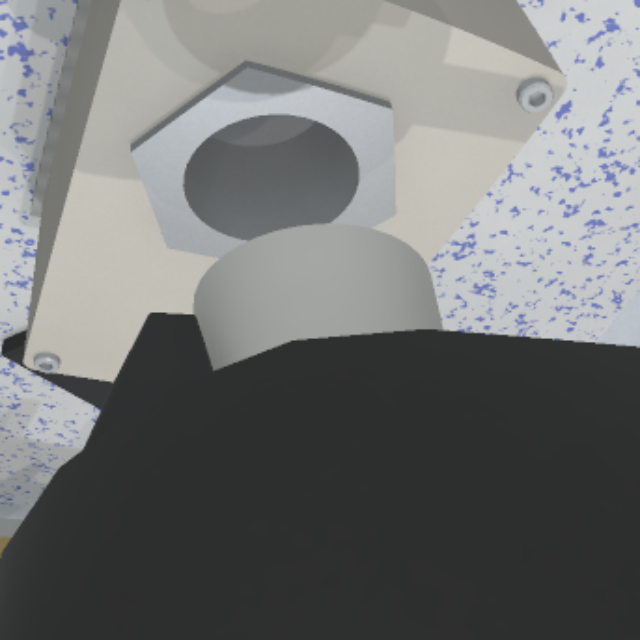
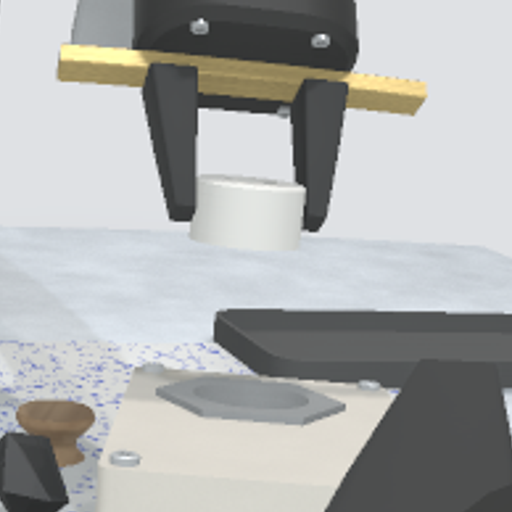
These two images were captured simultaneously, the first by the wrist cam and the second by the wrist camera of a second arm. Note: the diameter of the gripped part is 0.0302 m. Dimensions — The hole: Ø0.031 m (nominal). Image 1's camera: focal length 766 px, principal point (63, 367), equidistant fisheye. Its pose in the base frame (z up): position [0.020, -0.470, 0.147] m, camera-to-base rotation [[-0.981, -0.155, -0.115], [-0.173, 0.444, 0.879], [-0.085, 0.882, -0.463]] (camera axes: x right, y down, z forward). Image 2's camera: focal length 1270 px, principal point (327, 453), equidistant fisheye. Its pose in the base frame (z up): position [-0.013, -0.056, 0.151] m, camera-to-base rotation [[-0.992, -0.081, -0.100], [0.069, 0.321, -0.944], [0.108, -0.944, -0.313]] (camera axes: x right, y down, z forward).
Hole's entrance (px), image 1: (272, 183)
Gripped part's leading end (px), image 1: (313, 302)
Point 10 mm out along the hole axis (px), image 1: (278, 225)
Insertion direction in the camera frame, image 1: [0.07, -0.85, 0.53]
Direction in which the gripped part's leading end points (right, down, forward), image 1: [0.07, -0.87, 0.49]
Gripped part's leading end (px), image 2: (244, 242)
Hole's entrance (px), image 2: (251, 395)
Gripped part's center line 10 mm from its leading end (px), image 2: (248, 205)
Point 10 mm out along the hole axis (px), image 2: (254, 358)
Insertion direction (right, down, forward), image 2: [-0.10, 0.96, 0.24]
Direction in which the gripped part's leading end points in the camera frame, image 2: [-0.11, 0.95, 0.28]
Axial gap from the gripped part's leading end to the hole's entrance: 39 mm
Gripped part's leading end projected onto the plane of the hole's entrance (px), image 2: (231, 381)
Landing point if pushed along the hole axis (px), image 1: (279, 105)

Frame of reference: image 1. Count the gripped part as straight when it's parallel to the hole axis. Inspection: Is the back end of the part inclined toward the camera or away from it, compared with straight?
The back end is inclined 2° away from the camera.

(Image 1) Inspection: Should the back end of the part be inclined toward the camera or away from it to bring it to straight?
The back end should be inclined 2° toward the camera.

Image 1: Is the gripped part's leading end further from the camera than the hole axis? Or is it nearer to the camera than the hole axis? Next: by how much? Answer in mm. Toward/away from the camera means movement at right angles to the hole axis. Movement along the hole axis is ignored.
17 mm nearer

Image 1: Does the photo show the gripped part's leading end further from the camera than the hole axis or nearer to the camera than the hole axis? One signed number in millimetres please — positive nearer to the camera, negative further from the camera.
17
